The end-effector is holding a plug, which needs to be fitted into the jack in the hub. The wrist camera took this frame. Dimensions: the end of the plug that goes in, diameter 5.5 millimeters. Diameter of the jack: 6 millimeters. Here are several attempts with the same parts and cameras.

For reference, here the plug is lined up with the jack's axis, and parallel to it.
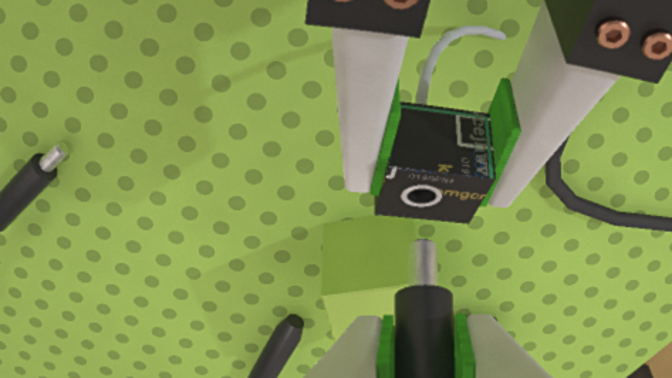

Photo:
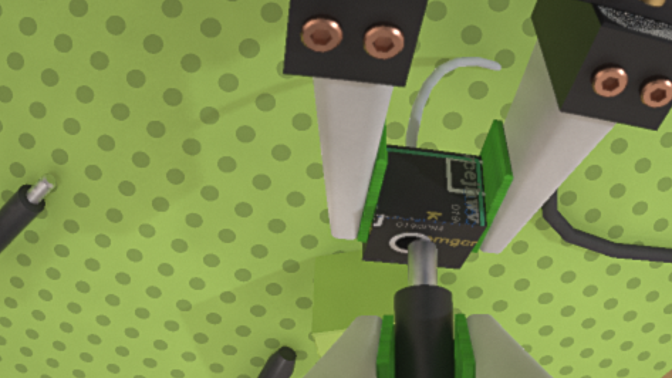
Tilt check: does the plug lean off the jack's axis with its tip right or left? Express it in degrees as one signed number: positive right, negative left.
0
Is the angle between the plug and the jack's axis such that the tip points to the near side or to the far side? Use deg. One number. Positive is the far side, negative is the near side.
-1
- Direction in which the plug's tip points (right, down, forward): [0.00, -0.93, 0.38]
